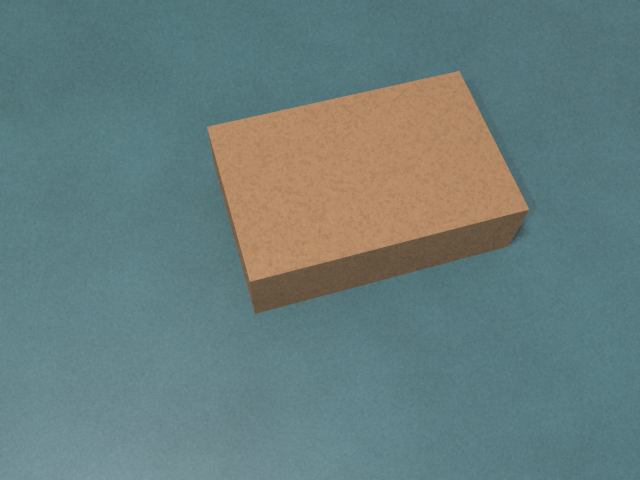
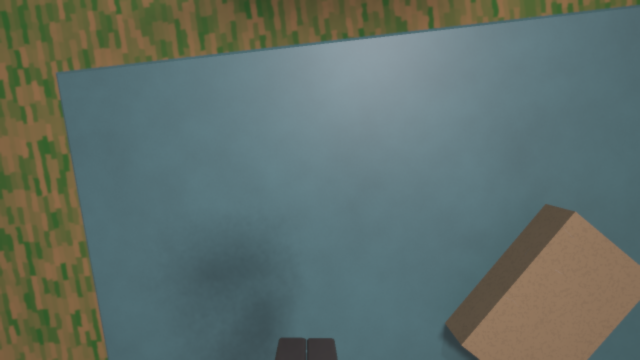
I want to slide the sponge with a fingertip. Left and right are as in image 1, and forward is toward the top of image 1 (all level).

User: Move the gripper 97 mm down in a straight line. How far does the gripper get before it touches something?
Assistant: All the way
